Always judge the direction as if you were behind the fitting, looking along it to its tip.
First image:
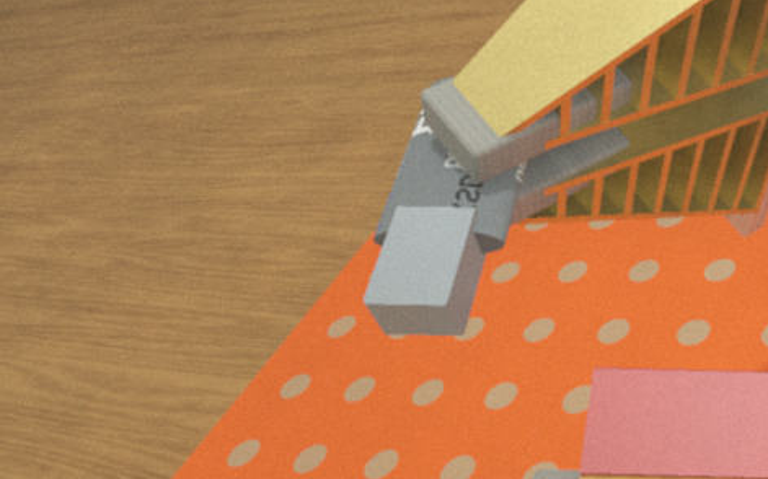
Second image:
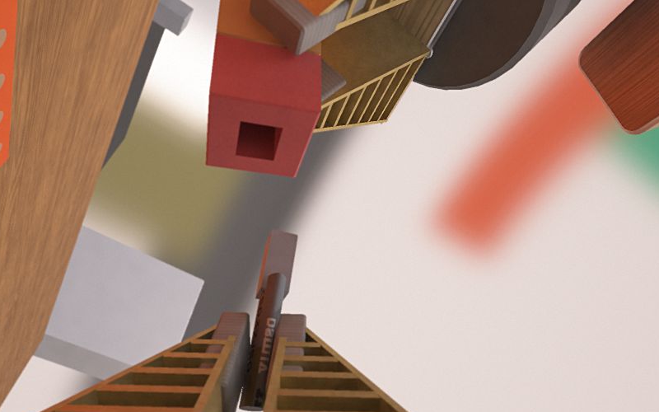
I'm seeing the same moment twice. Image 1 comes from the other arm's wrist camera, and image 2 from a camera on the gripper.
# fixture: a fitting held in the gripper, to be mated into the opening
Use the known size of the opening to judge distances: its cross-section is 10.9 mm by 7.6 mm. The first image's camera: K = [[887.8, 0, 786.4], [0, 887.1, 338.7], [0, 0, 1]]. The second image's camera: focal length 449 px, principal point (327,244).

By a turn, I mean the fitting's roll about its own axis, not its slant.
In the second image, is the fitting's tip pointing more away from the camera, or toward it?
Away

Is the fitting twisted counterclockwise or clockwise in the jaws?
Clockwise

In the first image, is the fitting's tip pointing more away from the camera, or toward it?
Toward
